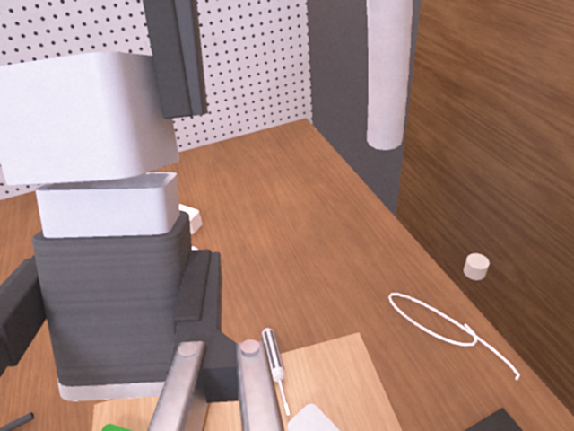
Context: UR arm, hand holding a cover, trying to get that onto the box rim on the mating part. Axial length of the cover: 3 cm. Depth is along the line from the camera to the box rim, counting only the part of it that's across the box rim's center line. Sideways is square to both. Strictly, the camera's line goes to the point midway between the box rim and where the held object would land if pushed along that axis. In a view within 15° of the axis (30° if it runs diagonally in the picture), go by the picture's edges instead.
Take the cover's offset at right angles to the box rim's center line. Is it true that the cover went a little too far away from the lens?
No
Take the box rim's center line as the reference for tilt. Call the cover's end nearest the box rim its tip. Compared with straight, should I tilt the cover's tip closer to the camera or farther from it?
Farther from the camera.
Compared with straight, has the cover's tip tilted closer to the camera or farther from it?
Closer to the camera.
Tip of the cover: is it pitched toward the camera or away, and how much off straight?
Toward, 3°
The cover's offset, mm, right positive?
-3 mm
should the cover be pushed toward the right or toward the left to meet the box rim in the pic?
toward the right
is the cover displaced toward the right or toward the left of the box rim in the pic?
toward the left
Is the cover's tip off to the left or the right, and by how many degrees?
The right, 5°
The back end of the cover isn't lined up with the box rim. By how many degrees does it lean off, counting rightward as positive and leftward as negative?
-5°
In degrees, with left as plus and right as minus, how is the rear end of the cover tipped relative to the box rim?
+5°
